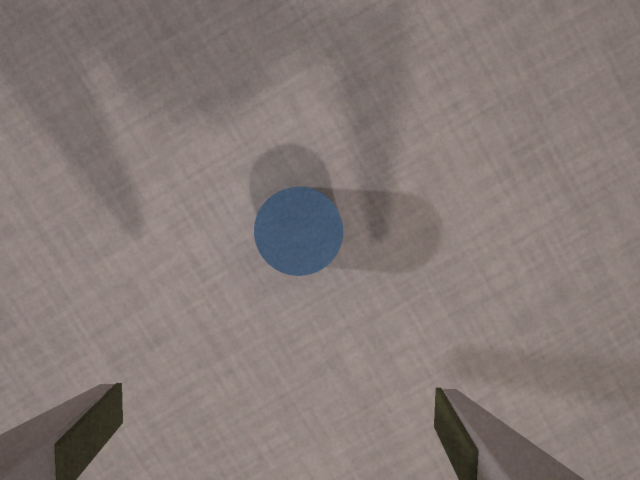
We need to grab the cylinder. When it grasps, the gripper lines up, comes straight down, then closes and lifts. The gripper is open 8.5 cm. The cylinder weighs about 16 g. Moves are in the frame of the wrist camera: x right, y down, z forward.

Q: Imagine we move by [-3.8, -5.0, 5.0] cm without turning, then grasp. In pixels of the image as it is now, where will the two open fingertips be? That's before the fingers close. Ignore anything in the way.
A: [72, 223] and [301, 227]

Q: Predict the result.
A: A finger hits the cylinder on the way in.

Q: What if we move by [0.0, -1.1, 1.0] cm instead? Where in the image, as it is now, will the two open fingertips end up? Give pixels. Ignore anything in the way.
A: [136, 355] and [426, 359]

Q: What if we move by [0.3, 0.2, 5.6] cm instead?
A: [188, 359] and [409, 362]

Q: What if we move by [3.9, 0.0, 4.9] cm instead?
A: [280, 359] and [509, 363]
